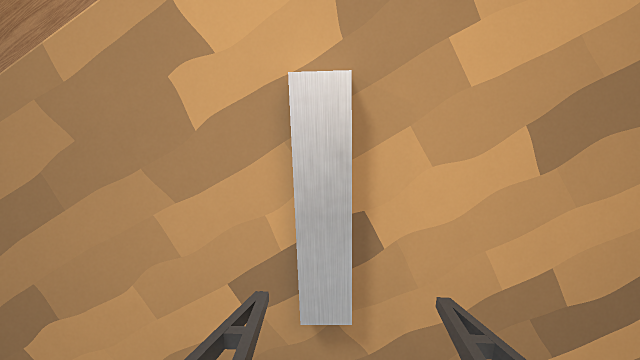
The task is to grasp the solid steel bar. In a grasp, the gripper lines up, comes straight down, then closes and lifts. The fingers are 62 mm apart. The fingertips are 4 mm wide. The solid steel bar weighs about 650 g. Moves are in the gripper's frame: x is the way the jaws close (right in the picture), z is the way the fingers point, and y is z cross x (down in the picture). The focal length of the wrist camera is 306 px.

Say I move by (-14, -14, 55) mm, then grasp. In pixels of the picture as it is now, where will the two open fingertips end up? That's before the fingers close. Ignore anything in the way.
(262, 210) and (377, 213)

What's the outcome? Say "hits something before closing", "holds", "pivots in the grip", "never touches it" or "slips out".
never touches it

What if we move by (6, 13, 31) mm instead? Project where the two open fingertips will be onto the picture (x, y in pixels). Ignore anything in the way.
(294, 281) and (423, 285)

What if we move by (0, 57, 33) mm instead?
(283, 352) and (402, 357)

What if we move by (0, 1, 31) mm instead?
(281, 258) and (413, 262)
